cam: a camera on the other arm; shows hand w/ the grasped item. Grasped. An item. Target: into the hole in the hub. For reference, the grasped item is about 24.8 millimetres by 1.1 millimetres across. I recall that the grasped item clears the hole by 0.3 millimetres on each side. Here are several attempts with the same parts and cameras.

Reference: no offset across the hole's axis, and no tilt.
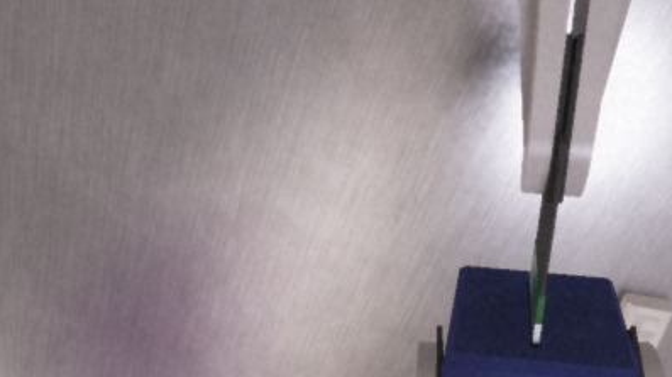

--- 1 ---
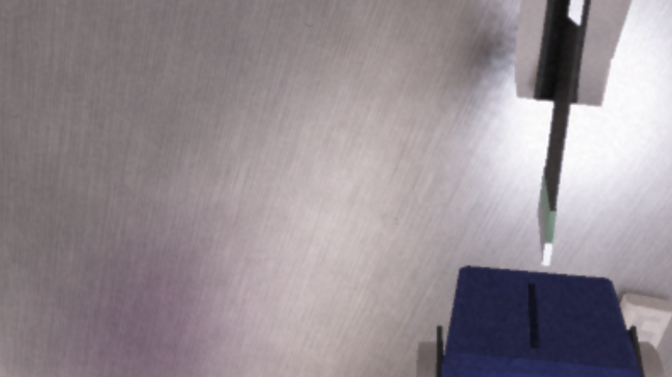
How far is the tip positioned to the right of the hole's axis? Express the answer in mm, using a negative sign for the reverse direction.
0
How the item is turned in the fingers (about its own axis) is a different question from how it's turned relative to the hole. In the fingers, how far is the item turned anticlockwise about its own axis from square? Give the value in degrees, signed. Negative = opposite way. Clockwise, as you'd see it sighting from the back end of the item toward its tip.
11.4
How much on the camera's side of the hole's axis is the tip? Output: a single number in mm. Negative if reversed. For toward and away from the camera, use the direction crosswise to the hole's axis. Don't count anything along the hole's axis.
0
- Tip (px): (542, 236)
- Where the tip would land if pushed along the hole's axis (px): (531, 312)
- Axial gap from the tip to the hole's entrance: 17 mm

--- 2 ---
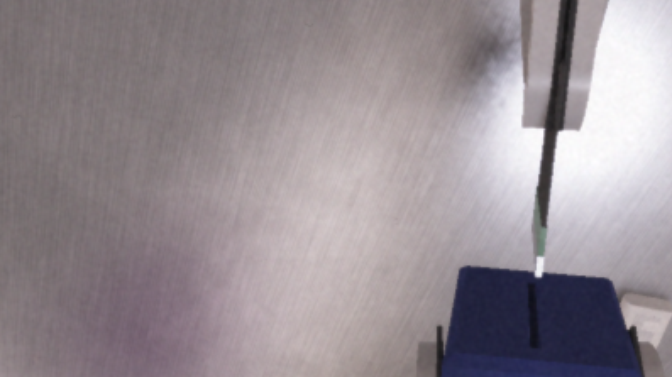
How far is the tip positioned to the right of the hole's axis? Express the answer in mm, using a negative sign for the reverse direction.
-1
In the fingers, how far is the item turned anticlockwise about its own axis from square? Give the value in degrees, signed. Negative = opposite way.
0.0
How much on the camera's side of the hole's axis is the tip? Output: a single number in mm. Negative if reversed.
-7
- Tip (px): (536, 249)
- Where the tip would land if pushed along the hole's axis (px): (529, 294)
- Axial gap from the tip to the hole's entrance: 11 mm

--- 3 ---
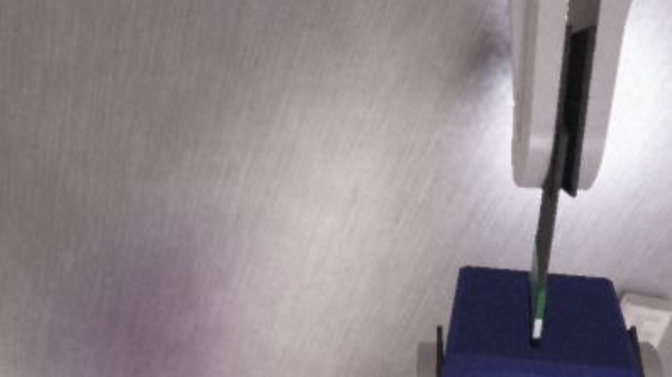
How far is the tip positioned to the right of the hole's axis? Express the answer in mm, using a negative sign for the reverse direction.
0
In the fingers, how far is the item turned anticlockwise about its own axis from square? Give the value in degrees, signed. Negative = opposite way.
-6.6
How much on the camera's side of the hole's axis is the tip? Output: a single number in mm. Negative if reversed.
0
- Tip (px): (534, 303)
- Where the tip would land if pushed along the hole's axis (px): (532, 312)
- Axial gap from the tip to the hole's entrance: 2 mm

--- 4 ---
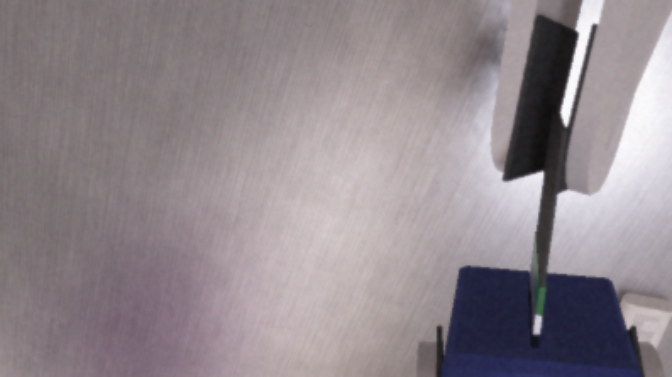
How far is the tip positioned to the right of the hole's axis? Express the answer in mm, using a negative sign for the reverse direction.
0
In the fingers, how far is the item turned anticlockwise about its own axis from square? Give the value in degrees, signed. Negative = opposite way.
23.1
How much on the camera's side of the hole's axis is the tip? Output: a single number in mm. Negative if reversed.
0
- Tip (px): (534, 300)
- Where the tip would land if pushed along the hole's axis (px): (532, 312)
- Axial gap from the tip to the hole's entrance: 3 mm
